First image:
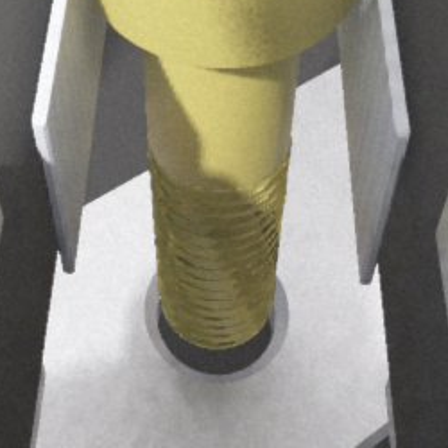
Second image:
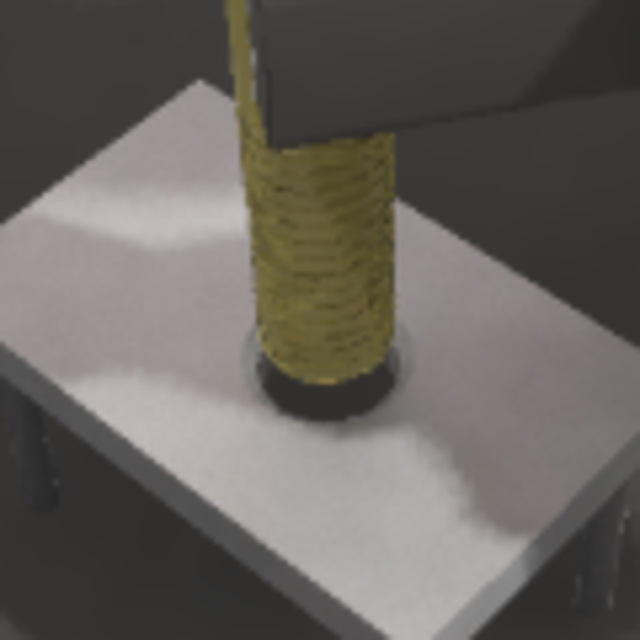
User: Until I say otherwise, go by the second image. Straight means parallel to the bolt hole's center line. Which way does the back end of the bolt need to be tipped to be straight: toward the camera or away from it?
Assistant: The back end needs to be tipped away from the camera.
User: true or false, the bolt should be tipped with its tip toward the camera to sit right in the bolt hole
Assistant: true
